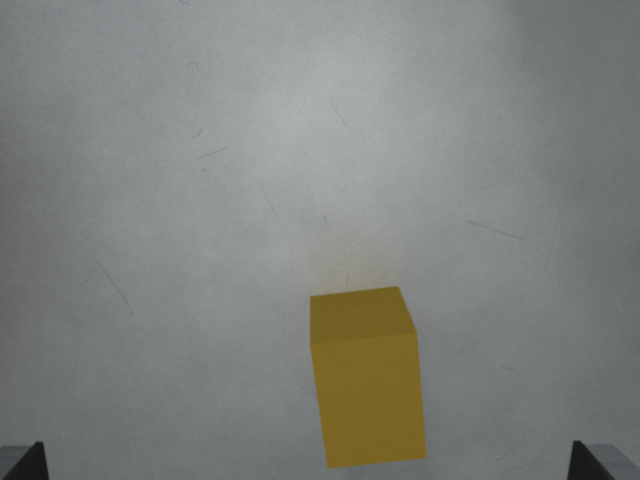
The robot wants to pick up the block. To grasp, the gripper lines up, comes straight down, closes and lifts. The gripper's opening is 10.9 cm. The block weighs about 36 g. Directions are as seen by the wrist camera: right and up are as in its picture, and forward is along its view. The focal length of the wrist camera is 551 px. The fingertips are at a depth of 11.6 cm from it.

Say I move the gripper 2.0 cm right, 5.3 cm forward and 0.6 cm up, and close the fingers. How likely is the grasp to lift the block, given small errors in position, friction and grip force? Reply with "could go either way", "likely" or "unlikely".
likely

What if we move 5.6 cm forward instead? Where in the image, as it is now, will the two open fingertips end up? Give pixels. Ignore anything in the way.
(138, 396) and (487, 395)

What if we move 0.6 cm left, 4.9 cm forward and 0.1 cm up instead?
(108, 398) and (472, 397)

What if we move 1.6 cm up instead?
(49, 397) and (567, 396)
